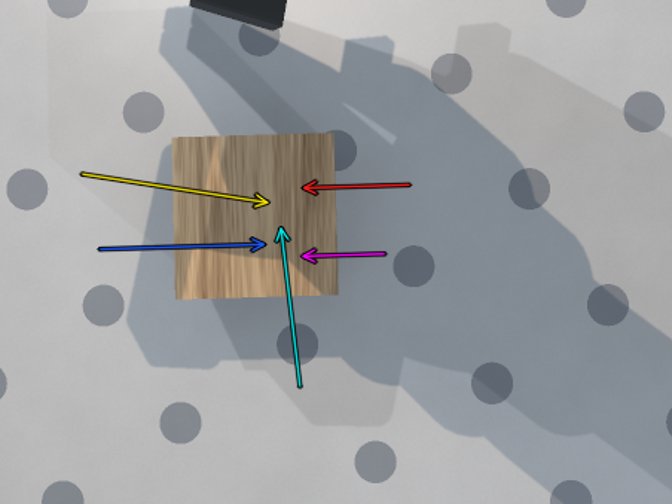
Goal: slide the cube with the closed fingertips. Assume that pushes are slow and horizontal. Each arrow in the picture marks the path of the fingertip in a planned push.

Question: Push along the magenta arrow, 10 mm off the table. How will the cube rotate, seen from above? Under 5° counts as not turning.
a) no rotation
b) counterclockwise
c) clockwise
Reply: c
